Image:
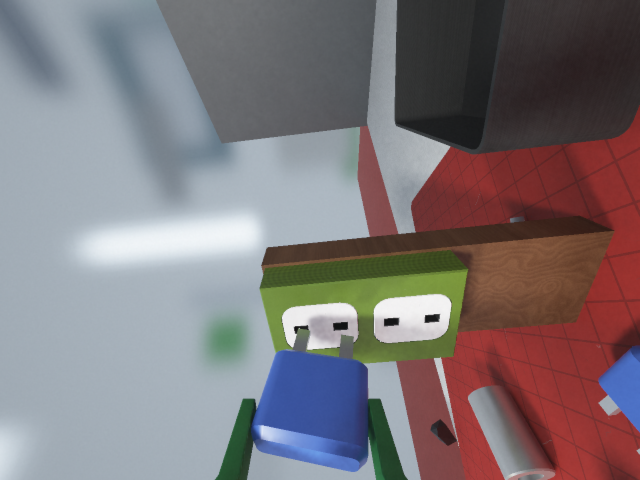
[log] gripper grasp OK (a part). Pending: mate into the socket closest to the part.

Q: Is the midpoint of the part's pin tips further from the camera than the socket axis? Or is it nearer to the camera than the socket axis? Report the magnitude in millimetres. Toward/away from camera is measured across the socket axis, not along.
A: 6.8 mm nearer
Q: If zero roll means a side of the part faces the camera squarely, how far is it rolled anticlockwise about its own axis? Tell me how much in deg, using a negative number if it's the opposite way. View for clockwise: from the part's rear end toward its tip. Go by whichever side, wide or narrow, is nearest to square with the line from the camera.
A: 5
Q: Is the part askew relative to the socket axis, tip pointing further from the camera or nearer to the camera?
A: Nearer
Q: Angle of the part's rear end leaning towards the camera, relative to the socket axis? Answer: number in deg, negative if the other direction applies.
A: -3
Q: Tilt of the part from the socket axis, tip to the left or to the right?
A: Right
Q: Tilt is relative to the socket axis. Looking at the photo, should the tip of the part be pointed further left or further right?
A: It should be pointed further left.
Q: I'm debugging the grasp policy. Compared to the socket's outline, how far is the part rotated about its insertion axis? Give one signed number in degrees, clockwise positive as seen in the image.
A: 7°
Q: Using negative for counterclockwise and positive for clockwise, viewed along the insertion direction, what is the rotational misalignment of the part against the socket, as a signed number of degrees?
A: +7°
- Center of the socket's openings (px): [320, 328]
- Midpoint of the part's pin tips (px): [325, 334]
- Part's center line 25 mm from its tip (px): [317, 381]
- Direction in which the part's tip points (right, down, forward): [0.17, -0.49, 0.85]
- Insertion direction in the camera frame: [0.00, -0.44, 0.90]
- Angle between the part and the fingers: 11°
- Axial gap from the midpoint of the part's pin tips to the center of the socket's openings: 11.1 mm
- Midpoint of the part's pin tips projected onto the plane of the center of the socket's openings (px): [324, 318]
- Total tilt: 11°
